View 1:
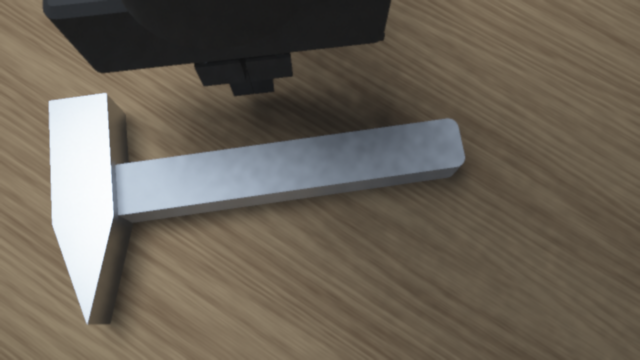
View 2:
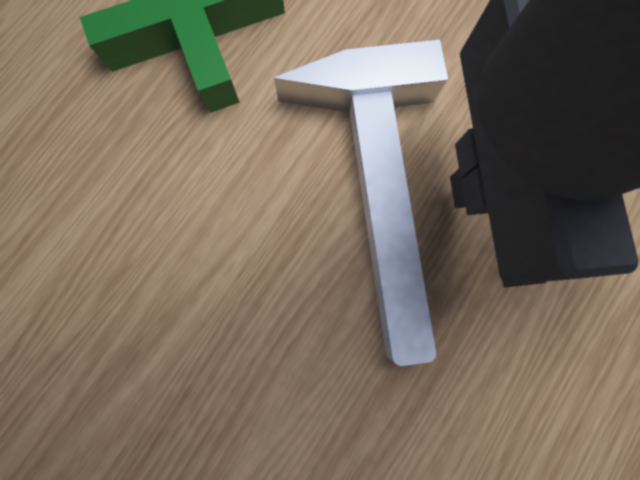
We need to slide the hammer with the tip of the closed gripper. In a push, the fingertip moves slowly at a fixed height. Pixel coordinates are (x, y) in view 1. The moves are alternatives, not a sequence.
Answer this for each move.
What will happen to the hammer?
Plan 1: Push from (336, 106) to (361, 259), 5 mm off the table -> It slides, and turns clockwise by about 30° (seen from above).
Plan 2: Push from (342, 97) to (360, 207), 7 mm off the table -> It slides, and turns clockwise by about 20° (seen from above).
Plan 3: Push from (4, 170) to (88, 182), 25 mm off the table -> It slides along with almost no turn.
